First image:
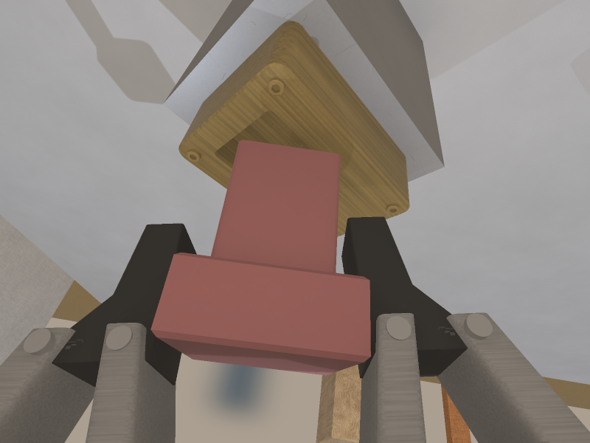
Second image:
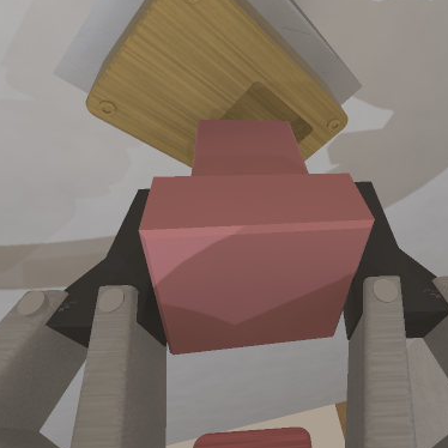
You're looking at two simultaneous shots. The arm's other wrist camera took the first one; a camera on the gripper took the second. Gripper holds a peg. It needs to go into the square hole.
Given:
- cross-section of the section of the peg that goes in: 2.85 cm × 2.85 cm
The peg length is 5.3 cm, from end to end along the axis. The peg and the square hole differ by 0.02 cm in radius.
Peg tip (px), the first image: (286, 177)
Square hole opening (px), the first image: (271, 161)
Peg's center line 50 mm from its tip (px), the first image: (262, 347)
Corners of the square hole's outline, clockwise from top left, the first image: (212, 153), (270, 108), (332, 169), (273, 200)
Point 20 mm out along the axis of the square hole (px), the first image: (259, 207)
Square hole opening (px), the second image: (259, 134)
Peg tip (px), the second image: (244, 159)
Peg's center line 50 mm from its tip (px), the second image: (258, 286)
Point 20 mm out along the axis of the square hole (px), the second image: (268, 172)
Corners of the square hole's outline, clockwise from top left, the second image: (257, 79), (315, 129), (260, 177), (199, 140)
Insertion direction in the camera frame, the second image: [-0.21, -0.69, 0.69]
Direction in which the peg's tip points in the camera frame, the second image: [-0.16, -0.60, 0.78]
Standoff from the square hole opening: 0.0092 m
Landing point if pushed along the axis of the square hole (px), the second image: (241, 143)
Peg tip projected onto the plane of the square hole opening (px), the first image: (291, 157)
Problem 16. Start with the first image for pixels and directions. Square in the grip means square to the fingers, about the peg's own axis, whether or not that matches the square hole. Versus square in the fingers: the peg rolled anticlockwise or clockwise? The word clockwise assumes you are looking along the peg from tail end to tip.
Clockwise
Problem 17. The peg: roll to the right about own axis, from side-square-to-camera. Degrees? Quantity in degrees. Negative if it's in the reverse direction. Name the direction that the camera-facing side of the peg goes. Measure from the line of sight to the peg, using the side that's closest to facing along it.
0
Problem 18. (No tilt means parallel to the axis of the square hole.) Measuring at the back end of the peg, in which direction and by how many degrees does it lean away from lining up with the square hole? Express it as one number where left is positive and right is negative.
-4°
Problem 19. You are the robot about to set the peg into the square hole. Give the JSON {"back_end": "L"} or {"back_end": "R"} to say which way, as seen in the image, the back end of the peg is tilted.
{"back_end": "R"}
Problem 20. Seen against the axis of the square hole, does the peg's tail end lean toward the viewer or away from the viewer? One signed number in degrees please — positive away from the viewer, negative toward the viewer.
6
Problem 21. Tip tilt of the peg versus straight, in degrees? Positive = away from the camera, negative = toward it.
-6°
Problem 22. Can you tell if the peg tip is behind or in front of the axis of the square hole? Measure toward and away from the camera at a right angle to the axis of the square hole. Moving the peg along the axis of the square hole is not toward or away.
In front
